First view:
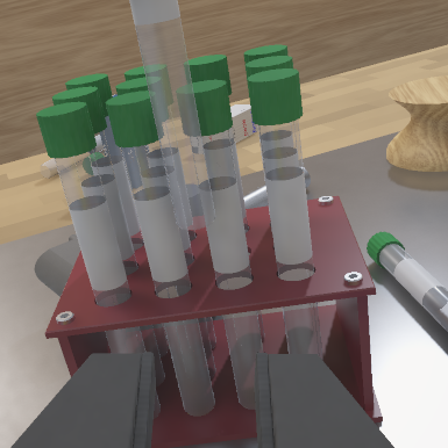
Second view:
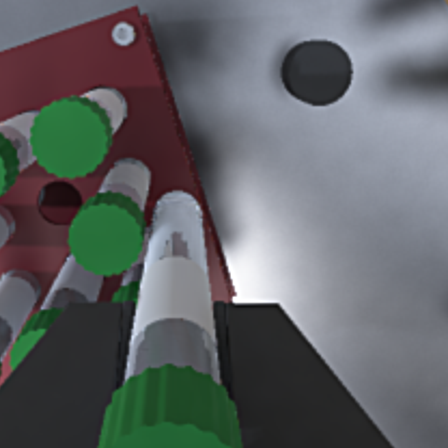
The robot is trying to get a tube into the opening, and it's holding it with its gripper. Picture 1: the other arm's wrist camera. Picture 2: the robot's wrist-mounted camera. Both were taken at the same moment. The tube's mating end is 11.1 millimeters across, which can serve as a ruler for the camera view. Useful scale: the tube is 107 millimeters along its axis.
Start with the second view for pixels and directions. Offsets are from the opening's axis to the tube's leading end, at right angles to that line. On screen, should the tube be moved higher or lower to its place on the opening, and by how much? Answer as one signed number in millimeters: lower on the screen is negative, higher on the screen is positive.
-2.8 mm
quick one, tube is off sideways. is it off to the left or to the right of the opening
to the right
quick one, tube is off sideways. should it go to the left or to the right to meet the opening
to the left
